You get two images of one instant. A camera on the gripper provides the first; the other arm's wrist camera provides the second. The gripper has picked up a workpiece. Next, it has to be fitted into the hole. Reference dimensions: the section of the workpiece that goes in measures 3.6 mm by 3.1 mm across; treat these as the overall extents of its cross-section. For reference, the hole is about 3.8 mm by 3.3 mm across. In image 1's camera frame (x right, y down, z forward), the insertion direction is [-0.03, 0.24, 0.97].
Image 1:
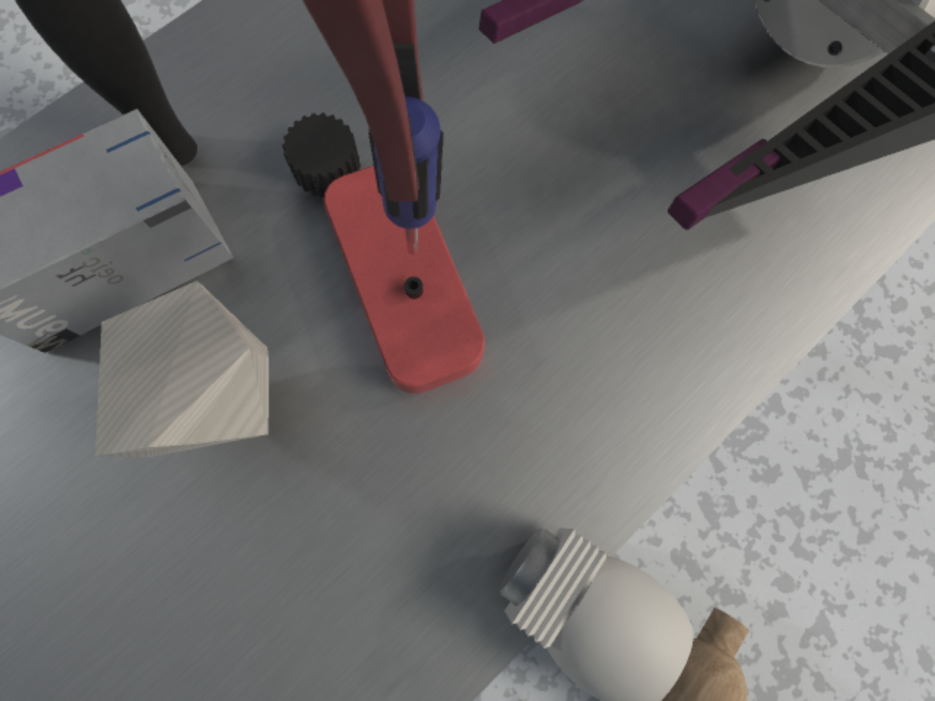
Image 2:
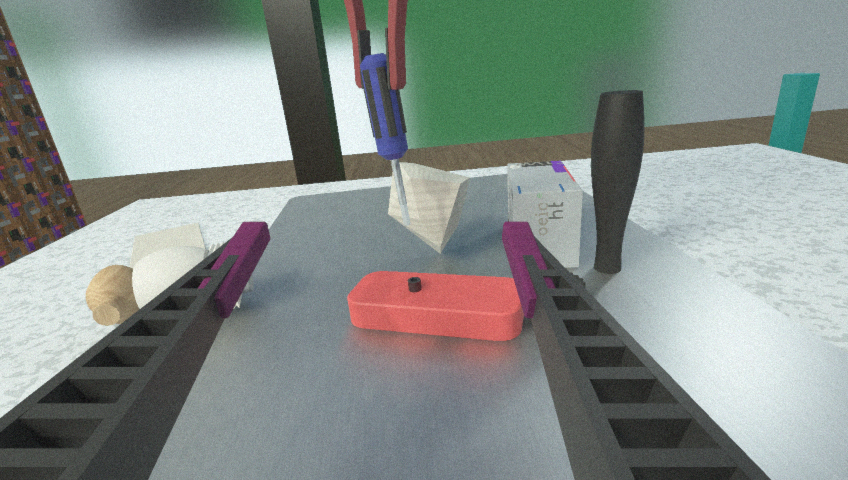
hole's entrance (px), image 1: (413, 285)
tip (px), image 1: (412, 249)
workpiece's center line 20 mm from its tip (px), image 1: (411, 224)
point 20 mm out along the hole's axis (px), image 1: (409, 262)
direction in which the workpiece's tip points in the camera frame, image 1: [-0.07, 0.17, 0.98]
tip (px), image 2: (407, 224)
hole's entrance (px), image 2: (414, 279)
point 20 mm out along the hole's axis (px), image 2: (410, 242)
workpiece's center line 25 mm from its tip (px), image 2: (397, 171)
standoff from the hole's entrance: 2.9 cm
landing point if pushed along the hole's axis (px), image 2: (413, 281)
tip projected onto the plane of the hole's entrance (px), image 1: (417, 284)

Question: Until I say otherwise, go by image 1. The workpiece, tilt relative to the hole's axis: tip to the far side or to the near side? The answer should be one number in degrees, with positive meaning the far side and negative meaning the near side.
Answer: 4.4

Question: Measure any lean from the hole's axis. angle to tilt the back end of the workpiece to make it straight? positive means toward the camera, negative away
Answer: -4.4°

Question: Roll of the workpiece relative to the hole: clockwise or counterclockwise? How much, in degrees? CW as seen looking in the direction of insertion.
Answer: Unclear from this view: probably between 25.0° clockwise and 10.0° counterclockwise. A closer look or another angle would help.

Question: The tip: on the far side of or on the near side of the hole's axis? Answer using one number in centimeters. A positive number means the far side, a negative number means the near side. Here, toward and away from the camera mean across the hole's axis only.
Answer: 0.0

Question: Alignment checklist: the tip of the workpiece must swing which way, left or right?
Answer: right

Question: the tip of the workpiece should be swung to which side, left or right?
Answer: right

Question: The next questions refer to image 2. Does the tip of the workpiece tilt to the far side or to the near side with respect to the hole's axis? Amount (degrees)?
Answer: near side, 1.0°

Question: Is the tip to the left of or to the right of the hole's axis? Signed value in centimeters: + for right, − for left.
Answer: -0.1

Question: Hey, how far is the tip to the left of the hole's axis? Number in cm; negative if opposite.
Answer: 0.1
